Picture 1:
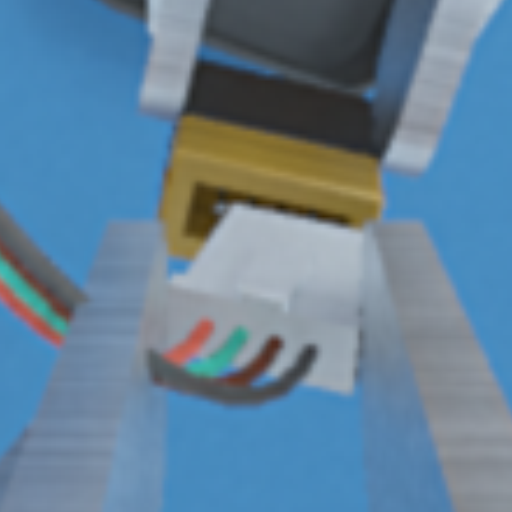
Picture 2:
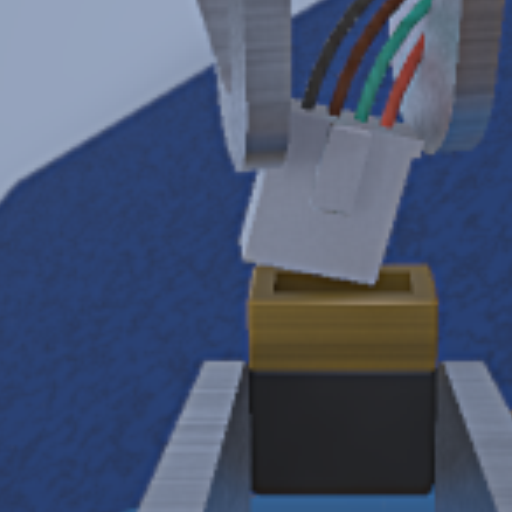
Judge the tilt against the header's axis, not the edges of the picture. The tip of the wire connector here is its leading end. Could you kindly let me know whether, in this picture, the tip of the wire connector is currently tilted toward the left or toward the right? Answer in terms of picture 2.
The tip is tilted toward the left.

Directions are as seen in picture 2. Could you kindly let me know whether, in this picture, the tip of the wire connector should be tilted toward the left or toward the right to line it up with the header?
The tip should be tilted toward the right.

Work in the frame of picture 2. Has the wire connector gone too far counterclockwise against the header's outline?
Yes

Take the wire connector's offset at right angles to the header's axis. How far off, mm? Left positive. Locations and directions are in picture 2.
4.1 mm

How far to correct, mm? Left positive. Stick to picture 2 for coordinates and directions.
-4.1 mm

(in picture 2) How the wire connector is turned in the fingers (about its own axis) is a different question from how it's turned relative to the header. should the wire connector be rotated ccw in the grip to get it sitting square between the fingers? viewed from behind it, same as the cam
yes

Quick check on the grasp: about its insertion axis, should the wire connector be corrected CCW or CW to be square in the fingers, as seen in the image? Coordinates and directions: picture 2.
CCW

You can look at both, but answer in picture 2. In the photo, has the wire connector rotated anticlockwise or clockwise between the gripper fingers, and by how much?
It has rotated 5° clockwise between the fingers.
